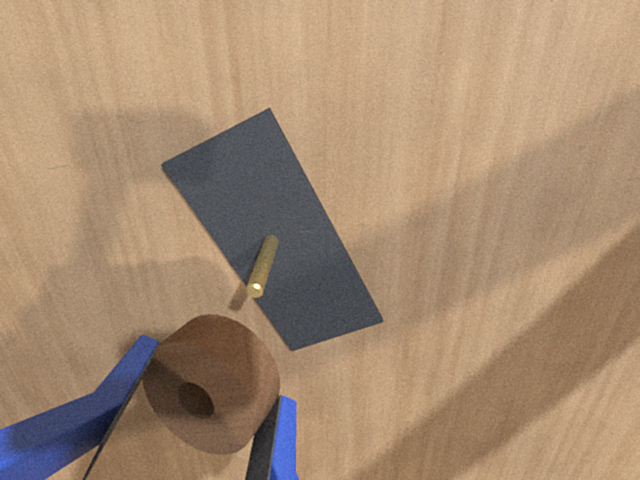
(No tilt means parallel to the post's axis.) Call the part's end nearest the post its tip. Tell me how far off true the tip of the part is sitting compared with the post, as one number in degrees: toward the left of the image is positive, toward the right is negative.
-19°
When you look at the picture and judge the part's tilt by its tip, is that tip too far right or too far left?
The tip is too far right.
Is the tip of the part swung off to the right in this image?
Yes.
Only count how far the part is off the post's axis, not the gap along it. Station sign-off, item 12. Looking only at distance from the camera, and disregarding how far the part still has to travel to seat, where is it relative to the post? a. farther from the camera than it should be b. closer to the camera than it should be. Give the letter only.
a
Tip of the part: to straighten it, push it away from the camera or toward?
Toward
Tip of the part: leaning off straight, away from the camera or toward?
Away
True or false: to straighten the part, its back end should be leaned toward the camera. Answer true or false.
false
